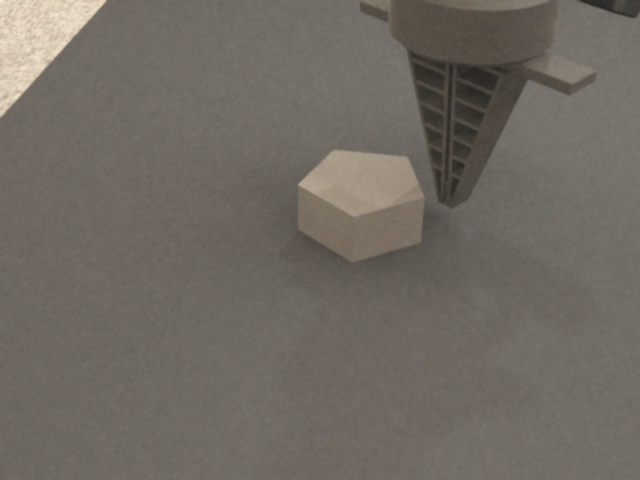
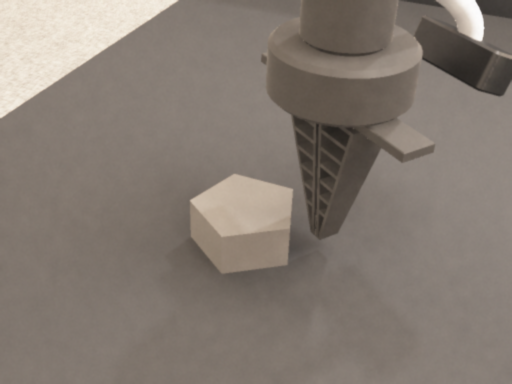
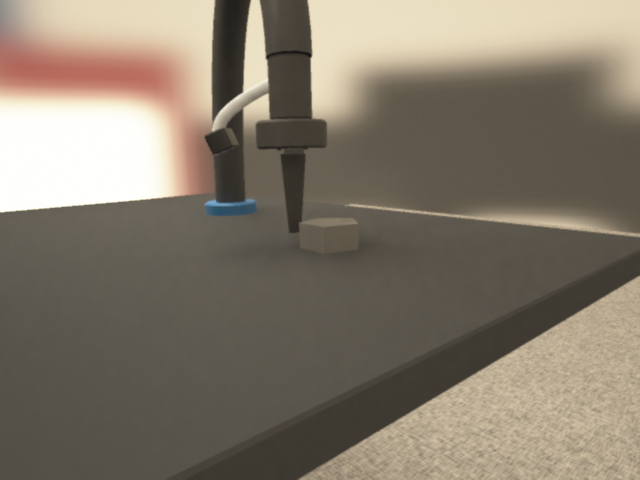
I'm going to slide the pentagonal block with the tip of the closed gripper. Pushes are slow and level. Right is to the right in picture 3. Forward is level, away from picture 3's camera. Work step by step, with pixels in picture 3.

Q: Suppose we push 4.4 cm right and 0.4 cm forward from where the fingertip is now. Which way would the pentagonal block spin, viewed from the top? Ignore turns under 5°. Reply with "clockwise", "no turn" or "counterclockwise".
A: Center of mass: (330, 234)
Path: (295, 232) to (332, 230)
Looking along the push, its line passes 3.1 cm left of the center of mass.
Pushing on the left turns it clockwise.
Answer: clockwise
